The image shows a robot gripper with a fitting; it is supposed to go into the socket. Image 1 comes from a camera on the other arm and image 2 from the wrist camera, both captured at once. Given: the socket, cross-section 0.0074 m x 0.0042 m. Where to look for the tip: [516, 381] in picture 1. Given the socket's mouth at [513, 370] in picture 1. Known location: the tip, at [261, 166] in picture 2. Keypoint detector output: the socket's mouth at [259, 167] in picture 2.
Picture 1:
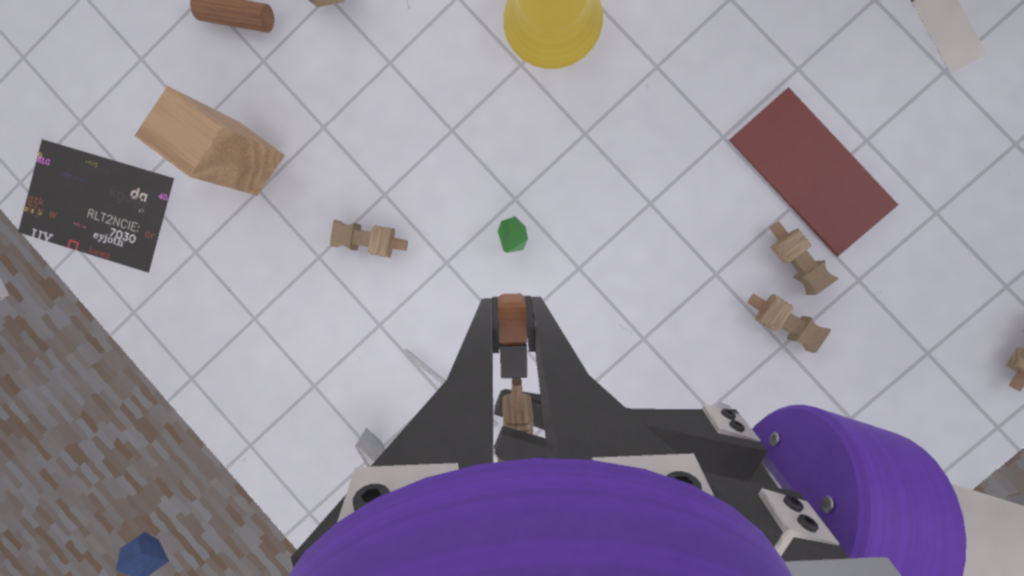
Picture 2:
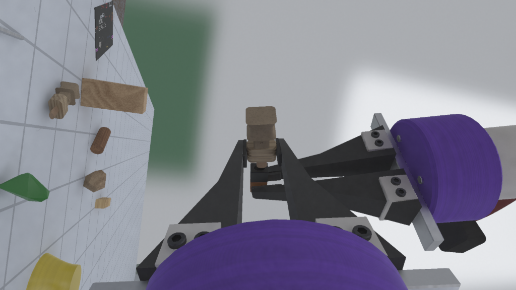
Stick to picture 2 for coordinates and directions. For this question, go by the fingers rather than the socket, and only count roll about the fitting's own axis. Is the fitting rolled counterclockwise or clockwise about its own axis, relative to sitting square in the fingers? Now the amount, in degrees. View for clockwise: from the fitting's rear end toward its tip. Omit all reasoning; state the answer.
0 degrees
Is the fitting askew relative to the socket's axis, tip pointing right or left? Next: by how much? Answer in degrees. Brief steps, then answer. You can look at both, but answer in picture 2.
Tip at [261, 166]
30 mm back along its center line: [261, 133]
If it were straight, that would be at [264, 133]
The difference has a component of 3.3 px left
At about 1.79 px/mm, that's 3.3 / 1.79 = 1.8 mm
Its rear end leans asin(1.8 / 30) = 3° that way, so its tip points right
Answer: right, 3 degrees
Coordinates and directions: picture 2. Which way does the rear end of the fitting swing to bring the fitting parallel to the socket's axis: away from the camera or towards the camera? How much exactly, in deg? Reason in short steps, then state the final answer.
Tip at [261, 166]
30 mm back along its center line: [261, 133]
If it were straight, that would be at [264, 133]
The difference has a component of 0.2 px towards the camera
At about 1.28 px/mm, that's 0.2 / 1.28 = 0.2 mm
Its rear end leans asin(0.2 / 30) = 0° that way
Answer: 0 degrees
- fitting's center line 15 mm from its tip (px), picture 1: [517, 422]
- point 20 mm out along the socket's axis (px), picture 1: [515, 427]
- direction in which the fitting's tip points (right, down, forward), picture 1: [-0.02, -0.94, -0.34]
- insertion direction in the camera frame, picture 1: [-0.03, -0.96, -0.28]
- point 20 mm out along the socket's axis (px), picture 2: [260, 147]
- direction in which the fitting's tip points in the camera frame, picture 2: [0.02, 0.67, 0.74]
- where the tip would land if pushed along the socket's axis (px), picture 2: [261, 168]
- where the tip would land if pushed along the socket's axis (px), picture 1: [516, 372]
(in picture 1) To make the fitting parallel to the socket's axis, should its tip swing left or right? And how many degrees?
0 degrees
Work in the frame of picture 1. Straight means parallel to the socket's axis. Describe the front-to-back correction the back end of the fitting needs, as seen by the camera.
Leaning toward the camera
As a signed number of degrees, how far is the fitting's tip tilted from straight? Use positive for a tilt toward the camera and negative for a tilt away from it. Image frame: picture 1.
+3°
